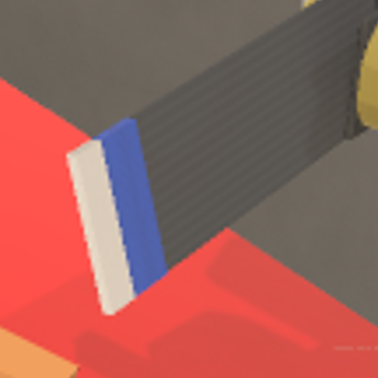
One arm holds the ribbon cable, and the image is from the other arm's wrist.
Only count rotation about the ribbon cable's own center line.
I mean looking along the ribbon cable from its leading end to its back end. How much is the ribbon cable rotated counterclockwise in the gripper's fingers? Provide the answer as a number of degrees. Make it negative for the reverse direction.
15
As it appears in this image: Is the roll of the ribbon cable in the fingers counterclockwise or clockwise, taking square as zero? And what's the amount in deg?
counterclockwise, 15 deg
